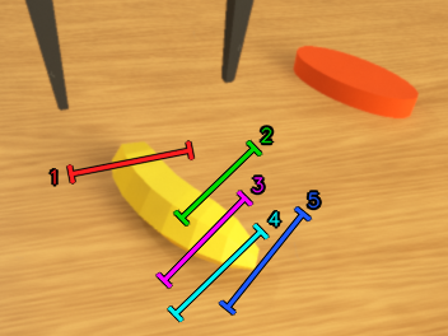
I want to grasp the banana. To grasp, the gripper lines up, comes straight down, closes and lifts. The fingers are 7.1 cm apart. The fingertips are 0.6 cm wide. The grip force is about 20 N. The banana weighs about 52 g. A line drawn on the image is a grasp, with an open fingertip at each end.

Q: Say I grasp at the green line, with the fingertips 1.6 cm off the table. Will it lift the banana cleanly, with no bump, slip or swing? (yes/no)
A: no
